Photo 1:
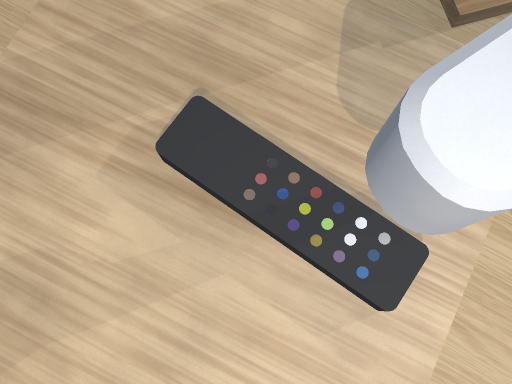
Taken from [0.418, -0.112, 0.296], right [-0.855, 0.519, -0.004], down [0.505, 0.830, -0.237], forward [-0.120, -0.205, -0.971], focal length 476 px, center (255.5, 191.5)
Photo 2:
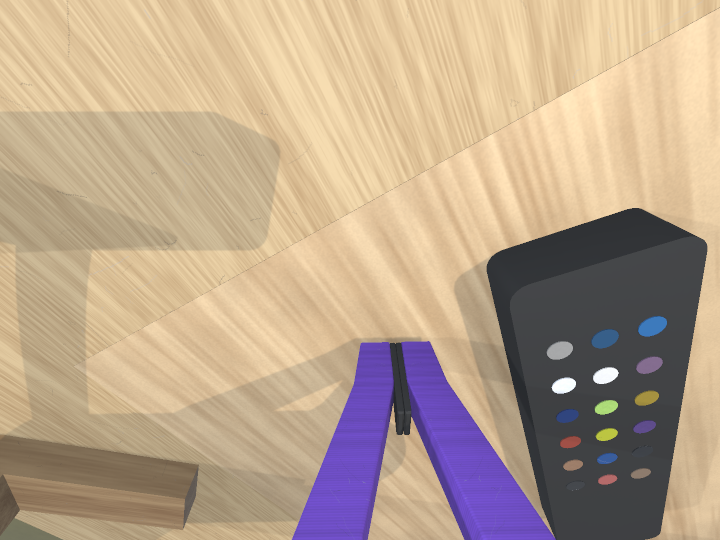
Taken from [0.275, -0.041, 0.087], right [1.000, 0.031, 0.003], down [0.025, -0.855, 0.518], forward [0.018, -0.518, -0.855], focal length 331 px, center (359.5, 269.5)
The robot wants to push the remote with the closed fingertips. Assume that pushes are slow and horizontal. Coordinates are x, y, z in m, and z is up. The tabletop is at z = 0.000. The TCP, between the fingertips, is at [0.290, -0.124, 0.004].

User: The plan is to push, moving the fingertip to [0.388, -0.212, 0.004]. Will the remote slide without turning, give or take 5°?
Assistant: No.

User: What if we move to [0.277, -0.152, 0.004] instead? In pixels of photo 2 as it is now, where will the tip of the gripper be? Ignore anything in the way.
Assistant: [354, 404]

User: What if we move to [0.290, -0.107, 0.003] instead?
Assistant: [399, 311]

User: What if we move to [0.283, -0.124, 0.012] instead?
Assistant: [373, 369]

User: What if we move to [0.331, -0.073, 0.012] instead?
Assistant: [580, 230]

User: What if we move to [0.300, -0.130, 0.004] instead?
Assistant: [420, 366]
